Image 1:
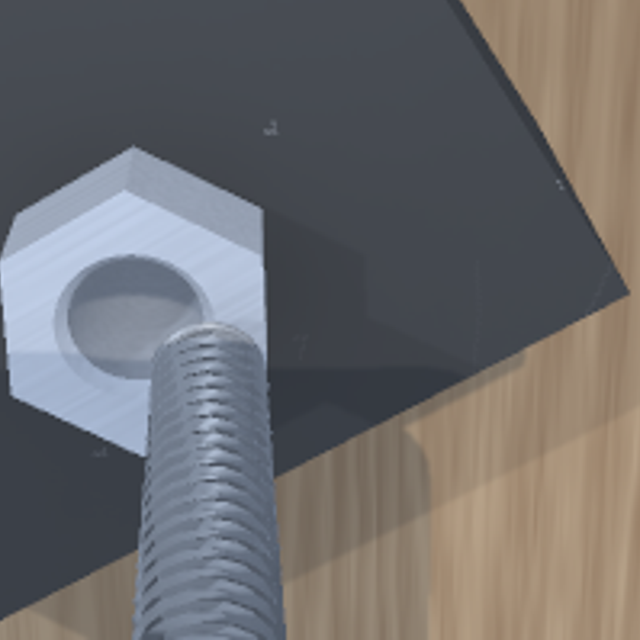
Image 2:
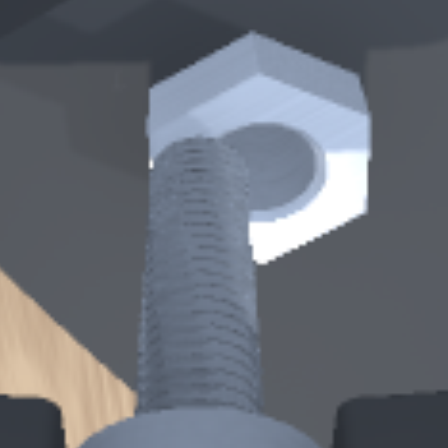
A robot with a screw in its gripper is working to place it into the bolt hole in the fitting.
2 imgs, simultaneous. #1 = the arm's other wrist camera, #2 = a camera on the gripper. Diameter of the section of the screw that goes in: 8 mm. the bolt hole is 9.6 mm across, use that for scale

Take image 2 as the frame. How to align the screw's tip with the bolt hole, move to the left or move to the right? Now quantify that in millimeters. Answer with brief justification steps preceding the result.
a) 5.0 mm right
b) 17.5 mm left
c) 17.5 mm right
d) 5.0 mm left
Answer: Tip at (199, 172), bolt hole at (261, 175)
Gap along the axis ≈ 1.7 mm
Pushed straight in, it lands at (198, 159)
Its miss has a component of 61.0 px to the left
Scale that way ≈ 12.09 px/mm
Offset = 61.0 / 12.09 = 5.0 mm
Answer: a
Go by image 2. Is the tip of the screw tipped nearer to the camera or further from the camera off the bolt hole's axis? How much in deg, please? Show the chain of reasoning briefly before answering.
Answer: If it were straight, the screw would be seen about 39° from end-on
It's seen about 37° from end-on
Its tail end leans 39 - 37 = 2° nearer to the camera, so its tip points further from the camera
Answer: Further, 2°
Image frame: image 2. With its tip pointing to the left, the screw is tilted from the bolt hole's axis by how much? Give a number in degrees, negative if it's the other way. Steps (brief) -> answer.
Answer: Tip at (199, 172)
20 mm back along its center line: (199, 350)
If it were straight, that would be at (208, 356)
The difference has a component of 9.0 px to the left
At about 15.34 px/mm, that's 9.0 / 15.34 = 0.6 mm
Its tail end leans asin(0.6 / 20) = 2° that way, so its tip points to the right
Answer: -2
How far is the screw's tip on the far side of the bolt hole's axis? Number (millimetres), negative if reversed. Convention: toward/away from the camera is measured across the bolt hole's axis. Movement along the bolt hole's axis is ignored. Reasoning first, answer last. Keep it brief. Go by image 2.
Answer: Image 2: tip at (199, 172), bolt hole at (261, 175)
Image 1: tip at (209, 368), bolt hole at (134, 327)
Let g be the gap along the axis, d the offset away from image 2's camera, and s the offset to the right in image 2
s ≈ -5.0 mm
In image 2 it looks -0.8 mm out along the axis: 0.63 g + 0.77 d + 0.03 s = -0.8
In image 1 it looks 1.8 mm out along the axis: 0.58 g - 0.8 d + 0.19 s = 1.8
Solving: g = 1.7 mm, d = -2.2 mm
Answer: -2.2
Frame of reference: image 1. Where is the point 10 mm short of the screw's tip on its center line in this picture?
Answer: (209, 480)
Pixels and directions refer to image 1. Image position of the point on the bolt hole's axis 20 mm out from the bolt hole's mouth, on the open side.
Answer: (98, 560)
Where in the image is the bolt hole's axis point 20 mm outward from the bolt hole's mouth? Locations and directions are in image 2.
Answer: (284, 351)
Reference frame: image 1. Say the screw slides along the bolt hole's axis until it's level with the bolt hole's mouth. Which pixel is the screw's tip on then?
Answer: (209, 352)
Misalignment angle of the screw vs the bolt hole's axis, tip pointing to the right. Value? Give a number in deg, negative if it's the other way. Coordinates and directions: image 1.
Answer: -2
